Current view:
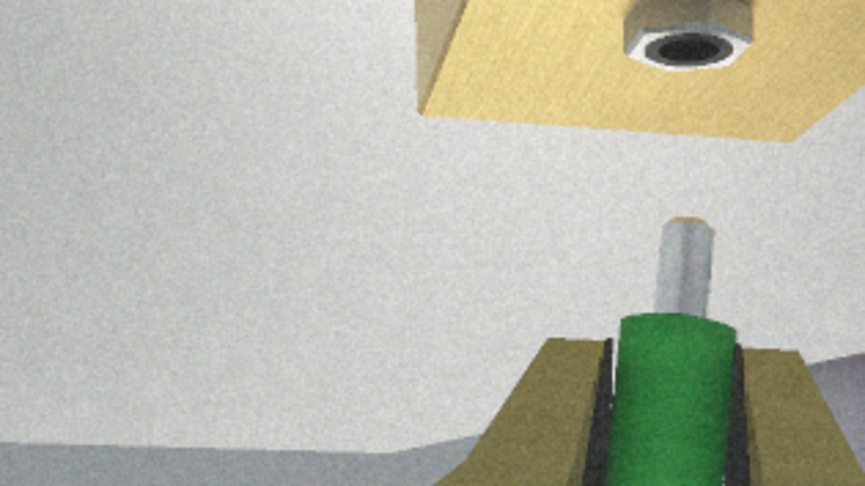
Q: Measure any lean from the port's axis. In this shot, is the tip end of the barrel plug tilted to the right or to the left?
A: It's tilted to the right.
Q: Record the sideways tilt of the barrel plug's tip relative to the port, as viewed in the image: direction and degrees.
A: Right, 7°
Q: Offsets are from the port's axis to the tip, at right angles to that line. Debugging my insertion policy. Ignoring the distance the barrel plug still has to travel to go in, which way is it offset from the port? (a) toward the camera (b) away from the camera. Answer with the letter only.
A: b
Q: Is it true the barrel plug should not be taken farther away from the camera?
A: Yes
